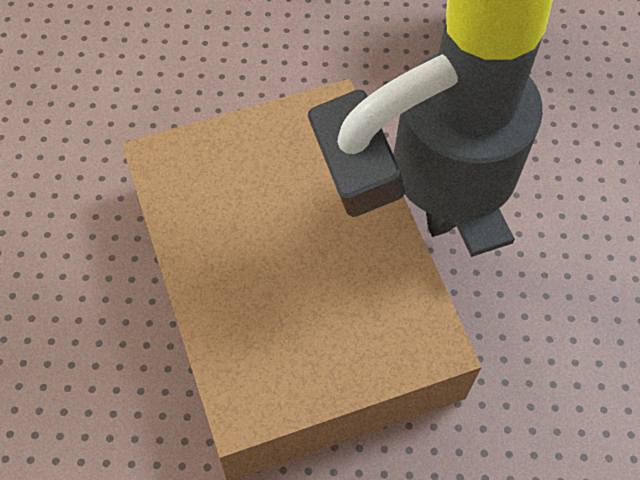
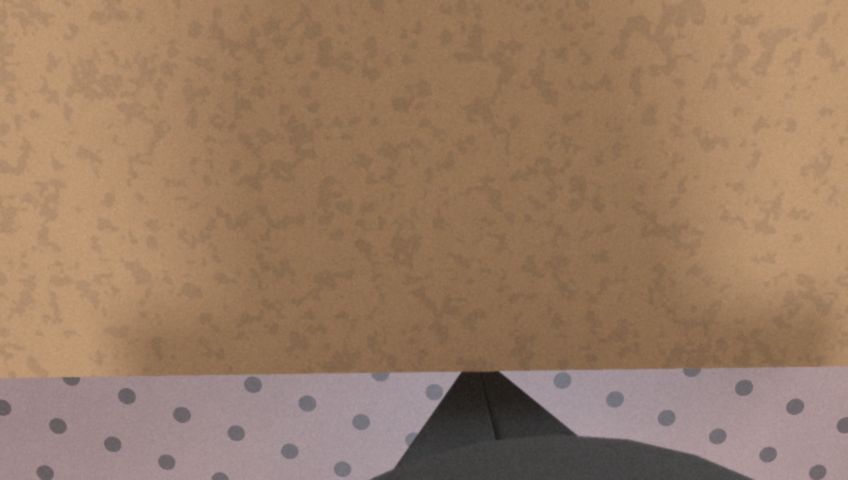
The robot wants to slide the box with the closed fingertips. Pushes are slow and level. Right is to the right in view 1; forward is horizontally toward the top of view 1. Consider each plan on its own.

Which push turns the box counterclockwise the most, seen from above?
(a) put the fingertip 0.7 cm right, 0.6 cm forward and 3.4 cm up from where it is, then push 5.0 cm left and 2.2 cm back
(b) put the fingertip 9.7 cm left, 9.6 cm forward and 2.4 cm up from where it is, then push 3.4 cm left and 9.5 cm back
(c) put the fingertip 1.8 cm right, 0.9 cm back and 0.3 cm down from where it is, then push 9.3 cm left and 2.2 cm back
(b)

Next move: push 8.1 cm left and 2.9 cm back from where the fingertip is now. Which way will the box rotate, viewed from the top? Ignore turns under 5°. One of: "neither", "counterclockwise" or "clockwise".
neither

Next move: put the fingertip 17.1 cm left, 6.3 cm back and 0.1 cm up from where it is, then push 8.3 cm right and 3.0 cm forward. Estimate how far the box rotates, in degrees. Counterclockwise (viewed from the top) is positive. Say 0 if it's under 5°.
0

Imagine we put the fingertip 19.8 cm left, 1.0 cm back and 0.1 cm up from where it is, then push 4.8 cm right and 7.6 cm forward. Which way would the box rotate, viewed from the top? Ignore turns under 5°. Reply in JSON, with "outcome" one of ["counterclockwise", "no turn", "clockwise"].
{"outcome": "clockwise"}

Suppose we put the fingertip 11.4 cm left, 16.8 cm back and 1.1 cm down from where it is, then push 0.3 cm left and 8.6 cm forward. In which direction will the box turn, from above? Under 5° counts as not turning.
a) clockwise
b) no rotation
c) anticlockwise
a

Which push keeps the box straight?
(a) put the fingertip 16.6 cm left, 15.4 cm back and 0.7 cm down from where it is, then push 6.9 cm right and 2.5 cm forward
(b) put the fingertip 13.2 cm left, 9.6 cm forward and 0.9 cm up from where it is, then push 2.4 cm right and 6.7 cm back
(b)
